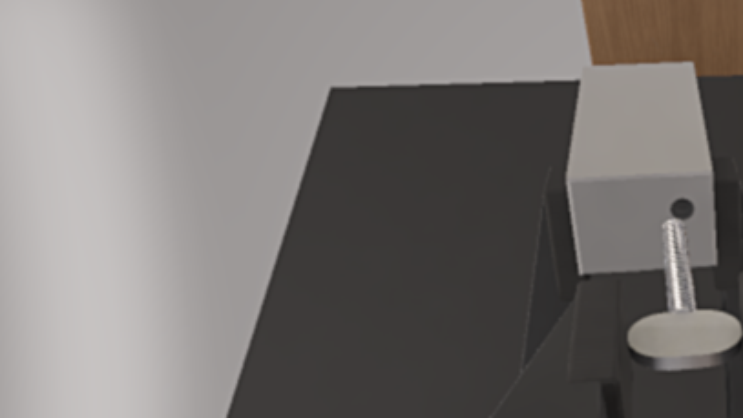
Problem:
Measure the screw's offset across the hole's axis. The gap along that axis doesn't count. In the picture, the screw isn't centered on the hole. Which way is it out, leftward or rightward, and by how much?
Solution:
Leftward, 1.8 mm

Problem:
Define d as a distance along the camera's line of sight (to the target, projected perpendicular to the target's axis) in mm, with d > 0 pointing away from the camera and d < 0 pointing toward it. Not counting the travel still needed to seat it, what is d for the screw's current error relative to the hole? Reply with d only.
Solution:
-5.7

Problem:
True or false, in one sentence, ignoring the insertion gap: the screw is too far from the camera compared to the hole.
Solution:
False, it is not too far from the camera.

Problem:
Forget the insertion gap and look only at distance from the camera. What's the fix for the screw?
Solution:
Move it away from the camera.
